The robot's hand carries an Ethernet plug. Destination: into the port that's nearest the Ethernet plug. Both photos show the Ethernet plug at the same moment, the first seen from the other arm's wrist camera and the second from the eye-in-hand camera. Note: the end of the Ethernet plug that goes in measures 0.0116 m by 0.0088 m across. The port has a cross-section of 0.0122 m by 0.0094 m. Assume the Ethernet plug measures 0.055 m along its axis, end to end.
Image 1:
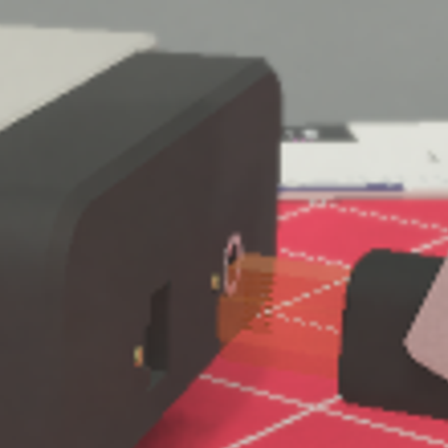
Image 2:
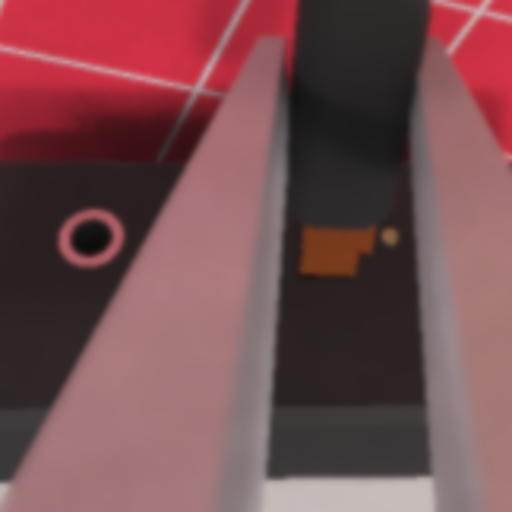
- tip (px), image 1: (231, 306)
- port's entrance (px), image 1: (159, 334)
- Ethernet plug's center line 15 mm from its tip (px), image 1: (355, 324)
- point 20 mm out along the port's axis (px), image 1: (322, 354)
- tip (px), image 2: (327, 234)
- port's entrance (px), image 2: (325, 237)
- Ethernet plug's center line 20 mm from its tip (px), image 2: (341, 143)
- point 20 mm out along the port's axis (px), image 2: (330, 154)
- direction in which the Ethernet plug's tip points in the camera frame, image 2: [-0.09, 0.67, 0.74]
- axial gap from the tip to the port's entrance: 9 mm
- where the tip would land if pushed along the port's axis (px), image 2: (325, 268)
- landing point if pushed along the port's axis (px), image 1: (160, 298)
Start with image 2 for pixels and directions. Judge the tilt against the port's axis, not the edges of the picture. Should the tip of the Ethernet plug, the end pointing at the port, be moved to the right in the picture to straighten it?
Yes
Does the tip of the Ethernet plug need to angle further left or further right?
Further right
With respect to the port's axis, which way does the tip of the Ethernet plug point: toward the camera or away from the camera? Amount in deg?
toward, 1.4°
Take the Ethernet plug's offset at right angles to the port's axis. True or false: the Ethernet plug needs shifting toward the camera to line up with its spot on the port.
False
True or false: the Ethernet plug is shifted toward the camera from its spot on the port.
True
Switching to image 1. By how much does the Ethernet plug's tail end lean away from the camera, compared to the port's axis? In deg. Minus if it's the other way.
-2.0
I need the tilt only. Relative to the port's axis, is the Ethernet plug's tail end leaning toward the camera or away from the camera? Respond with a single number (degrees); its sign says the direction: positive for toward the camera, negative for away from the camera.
2.0
